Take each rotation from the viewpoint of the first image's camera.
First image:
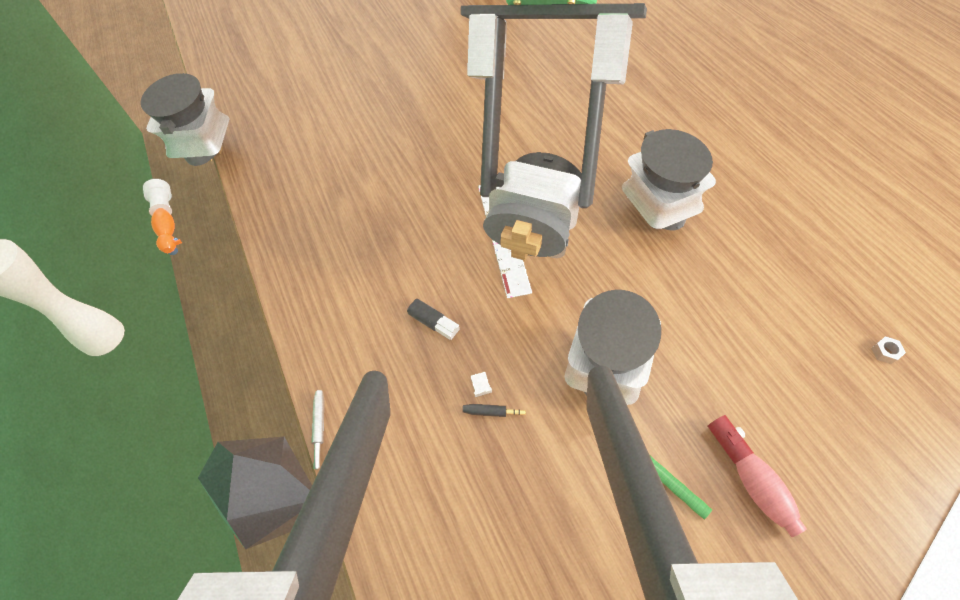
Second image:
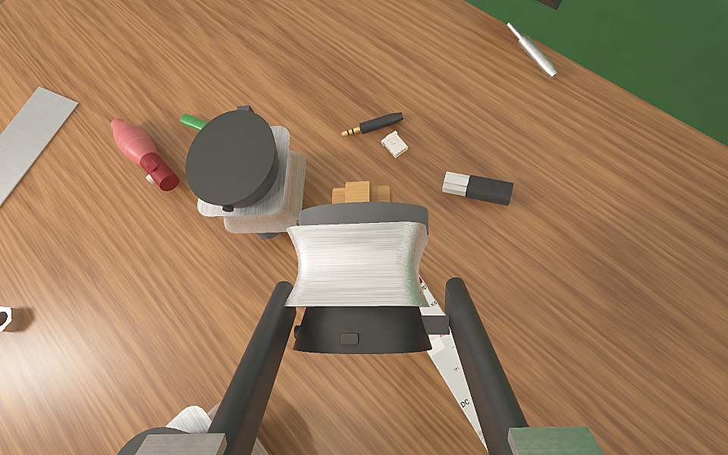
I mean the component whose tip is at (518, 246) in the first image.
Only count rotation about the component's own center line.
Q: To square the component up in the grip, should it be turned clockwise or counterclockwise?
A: Counterclockwise
